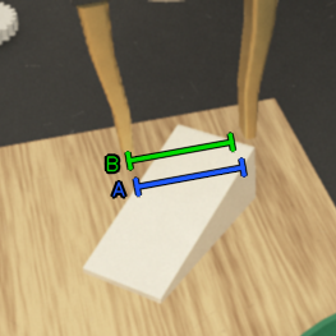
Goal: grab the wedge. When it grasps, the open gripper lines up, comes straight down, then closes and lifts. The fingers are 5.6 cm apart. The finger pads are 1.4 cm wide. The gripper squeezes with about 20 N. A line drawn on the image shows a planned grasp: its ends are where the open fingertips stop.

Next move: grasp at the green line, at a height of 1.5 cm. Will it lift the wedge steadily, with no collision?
No.
